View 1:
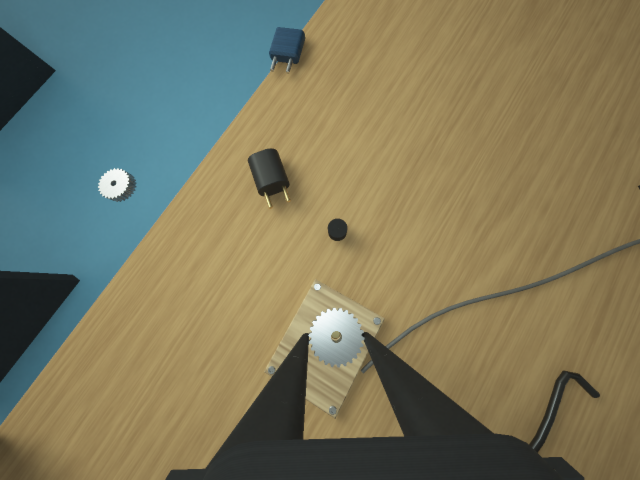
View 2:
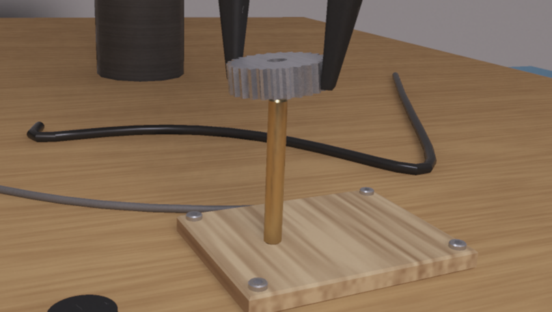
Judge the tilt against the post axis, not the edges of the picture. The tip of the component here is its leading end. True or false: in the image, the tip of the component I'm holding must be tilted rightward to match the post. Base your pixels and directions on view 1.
True
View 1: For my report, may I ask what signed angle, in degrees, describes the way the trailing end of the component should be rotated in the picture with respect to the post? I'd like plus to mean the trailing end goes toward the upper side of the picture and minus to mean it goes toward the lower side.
-3°
